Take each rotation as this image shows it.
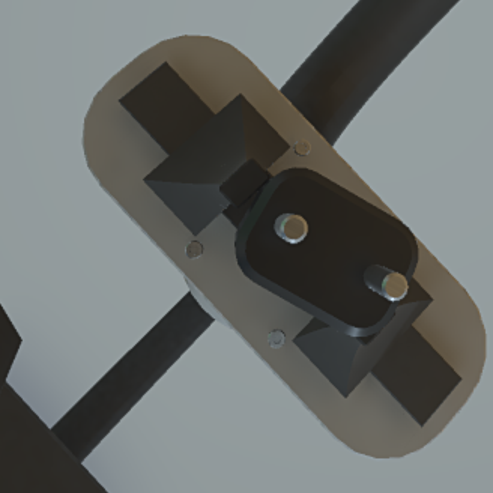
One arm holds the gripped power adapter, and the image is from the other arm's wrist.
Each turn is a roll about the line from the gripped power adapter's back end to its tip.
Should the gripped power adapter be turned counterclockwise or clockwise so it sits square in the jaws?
Clockwise

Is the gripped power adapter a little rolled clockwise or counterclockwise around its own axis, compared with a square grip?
Counterclockwise
